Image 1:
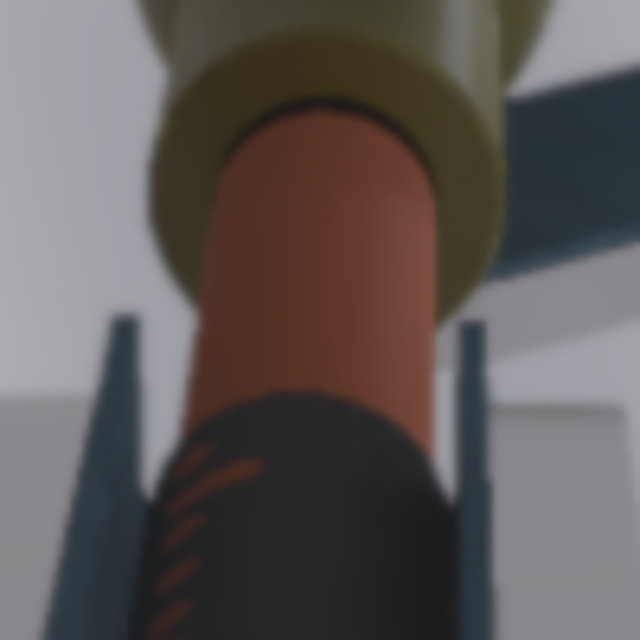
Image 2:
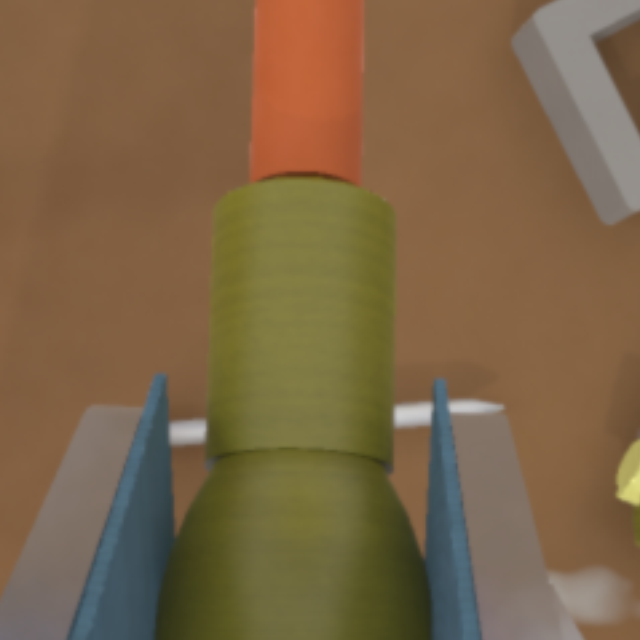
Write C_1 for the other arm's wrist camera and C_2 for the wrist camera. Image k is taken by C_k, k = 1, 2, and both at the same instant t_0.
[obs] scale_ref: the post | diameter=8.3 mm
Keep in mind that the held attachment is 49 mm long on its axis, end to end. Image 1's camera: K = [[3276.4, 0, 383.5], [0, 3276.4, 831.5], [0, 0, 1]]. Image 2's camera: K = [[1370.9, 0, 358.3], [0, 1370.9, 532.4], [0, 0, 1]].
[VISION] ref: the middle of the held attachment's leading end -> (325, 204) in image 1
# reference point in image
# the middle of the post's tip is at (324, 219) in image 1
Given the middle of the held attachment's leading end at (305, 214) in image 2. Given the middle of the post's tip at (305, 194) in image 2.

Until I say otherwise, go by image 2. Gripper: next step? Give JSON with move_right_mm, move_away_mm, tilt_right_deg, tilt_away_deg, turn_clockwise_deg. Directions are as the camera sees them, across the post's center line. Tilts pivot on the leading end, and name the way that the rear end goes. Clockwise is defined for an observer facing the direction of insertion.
{"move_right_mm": 0.0, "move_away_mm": 0.0, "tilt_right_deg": 0, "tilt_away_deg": 0, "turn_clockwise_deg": 0}
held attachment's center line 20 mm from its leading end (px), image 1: (339, 25)
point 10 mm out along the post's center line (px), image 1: (331, 122)
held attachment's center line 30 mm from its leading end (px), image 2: (295, 618)
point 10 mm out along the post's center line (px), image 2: (302, 324)
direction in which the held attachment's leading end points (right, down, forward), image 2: [0.02, -0.99, 0.16]
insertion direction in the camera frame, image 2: [0.02, -0.99, 0.16]
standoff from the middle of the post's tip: 2 mm
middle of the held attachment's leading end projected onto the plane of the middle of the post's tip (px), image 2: (305, 194)
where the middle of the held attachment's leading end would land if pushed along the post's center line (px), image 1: (324, 219)
